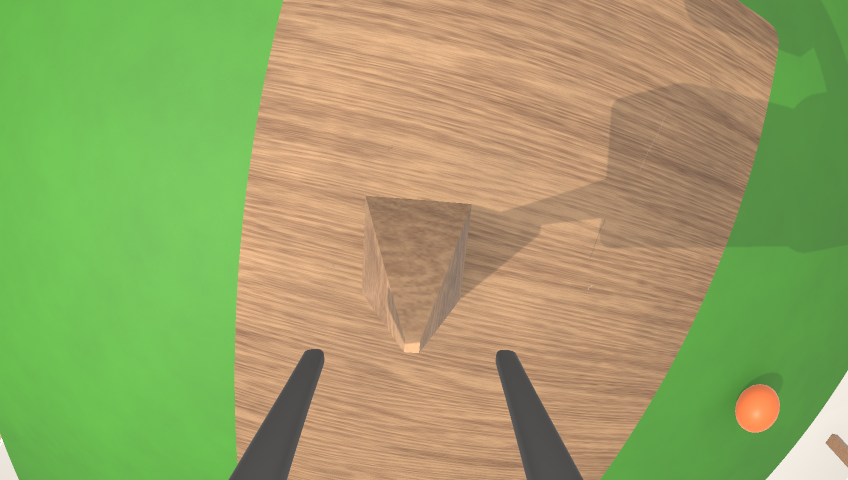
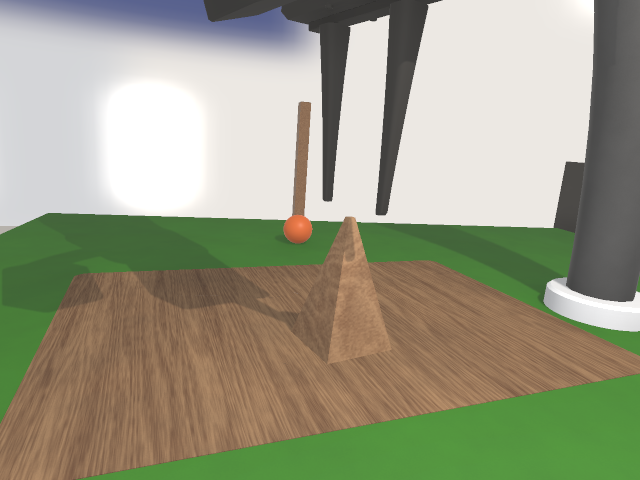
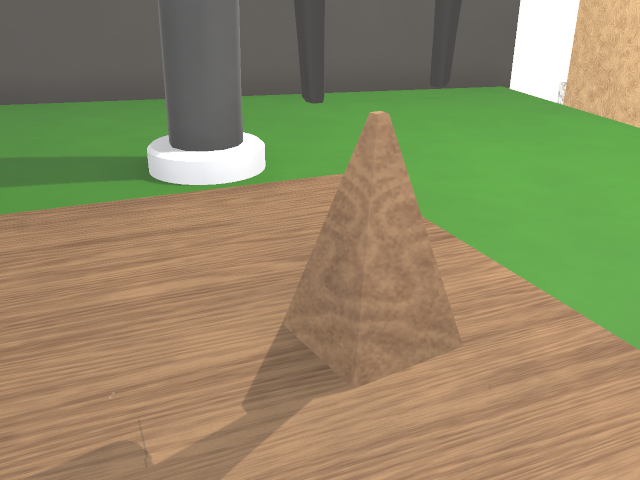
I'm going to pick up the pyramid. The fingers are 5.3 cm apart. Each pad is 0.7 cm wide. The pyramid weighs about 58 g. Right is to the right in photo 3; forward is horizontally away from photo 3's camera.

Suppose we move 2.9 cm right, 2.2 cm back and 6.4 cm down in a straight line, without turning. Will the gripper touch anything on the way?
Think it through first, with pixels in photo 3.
Path of the gripper's tip: (380, 93) to (458, 283)
Height above the table: 9.8 cm to 3.4 cm
Nothing is in the way.
Answer: No
